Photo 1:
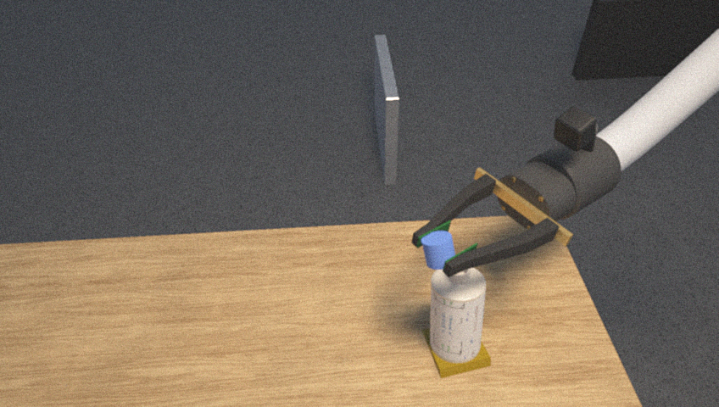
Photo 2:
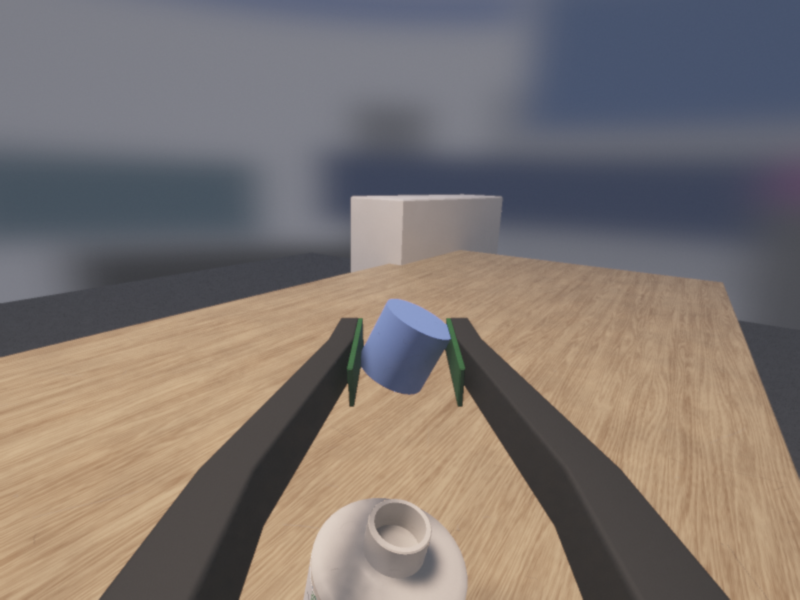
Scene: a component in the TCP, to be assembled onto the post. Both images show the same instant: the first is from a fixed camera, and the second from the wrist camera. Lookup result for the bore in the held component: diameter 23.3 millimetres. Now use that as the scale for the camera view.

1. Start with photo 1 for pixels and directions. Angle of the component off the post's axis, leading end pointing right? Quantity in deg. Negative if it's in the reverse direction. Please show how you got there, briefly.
Leading end at (441, 262)
20 mm back along its center line: (437, 242)
If it were straight, that would be at (441, 244)
The difference has a component of 4.7 px left
At about 1.16 px/mm, that's 4.7 / 1.16 = 4.1 mm
Its rear end leans asin(4.1 / 20) = 12° that way, so its leading end points right
Answer: 12

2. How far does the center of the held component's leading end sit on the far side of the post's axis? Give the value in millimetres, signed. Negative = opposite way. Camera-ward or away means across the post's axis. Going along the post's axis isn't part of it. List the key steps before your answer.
Photo 1: leading end at (441, 262), post at (459, 268)
Photo 2: leading end at (390, 372), post at (400, 523)
Let g be the gap along the axis, d the offset away from photo 1's camera, and s the offset to the right in photo 1
s ≈ -16.4 mm
In photo 1 it looks 4.7 mm out along the axis: 0.76 g + 0.65 d + 0.01 s = 4.7
In photo 2 it looks 47.6 mm out along the axis: 0.69 g - 0.41 d - 0.6 s = 47.6
Solving: g = 34.9 mm, d = -33.3 mm
Answer: -33.3

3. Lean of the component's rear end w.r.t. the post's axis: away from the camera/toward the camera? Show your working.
Leading end at (441, 262)
20 mm back along its center line: (437, 242)
If it were straight, that would be at (441, 244)
The difference has a component of 2.3 px away from the camera
At about 0.71 px/mm, that's 2.3 / 0.71 = 3.2 mm
Its rear end leans asin(3.2 / 20) = 9° that way, so its leading end points toward the camera
Answer: away
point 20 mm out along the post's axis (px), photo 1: (459, 252)
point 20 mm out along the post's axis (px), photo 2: (413, 476)
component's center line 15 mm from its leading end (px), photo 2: (408, 339)
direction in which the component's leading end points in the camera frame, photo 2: [-0.45, 0.84, 0.30]
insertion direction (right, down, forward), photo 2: [-0.20, 0.92, 0.34]
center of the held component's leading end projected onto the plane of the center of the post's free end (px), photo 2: (373, 446)
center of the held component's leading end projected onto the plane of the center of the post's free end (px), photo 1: (440, 291)

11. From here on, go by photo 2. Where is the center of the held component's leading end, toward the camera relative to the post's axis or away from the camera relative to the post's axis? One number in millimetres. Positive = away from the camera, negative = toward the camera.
33.6

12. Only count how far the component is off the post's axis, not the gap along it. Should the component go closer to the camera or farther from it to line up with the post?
Closer
